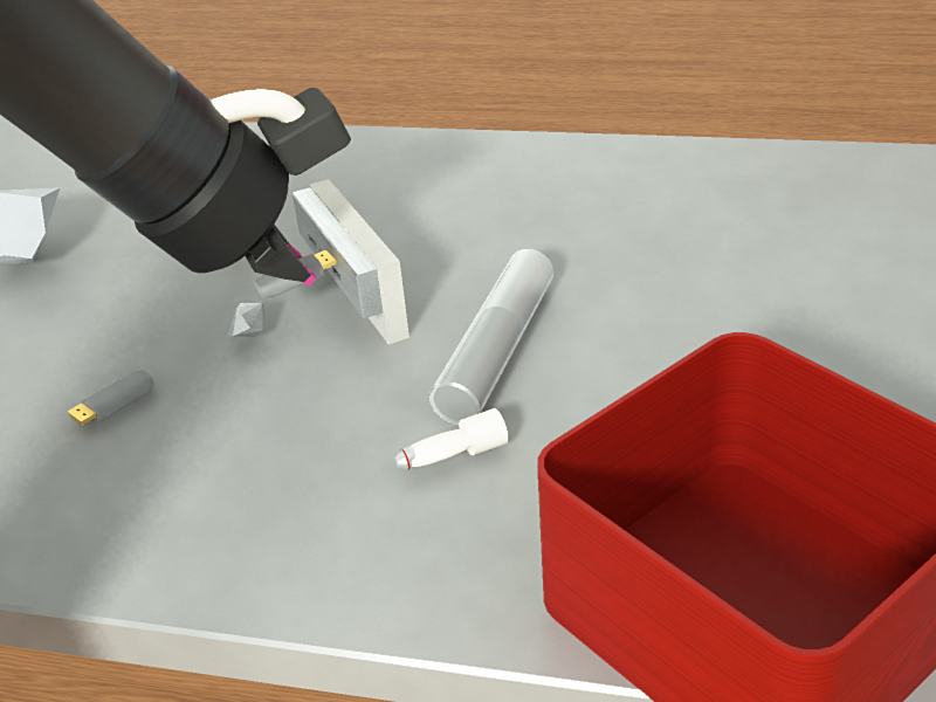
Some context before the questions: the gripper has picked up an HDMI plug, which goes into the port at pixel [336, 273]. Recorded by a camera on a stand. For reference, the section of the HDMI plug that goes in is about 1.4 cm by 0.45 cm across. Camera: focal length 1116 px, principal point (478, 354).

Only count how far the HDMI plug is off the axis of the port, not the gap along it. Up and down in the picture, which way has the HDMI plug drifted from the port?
Up
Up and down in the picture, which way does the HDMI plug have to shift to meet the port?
Down
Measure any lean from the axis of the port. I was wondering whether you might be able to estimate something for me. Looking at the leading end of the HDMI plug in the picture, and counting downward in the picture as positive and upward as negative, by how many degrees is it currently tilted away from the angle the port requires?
-7°
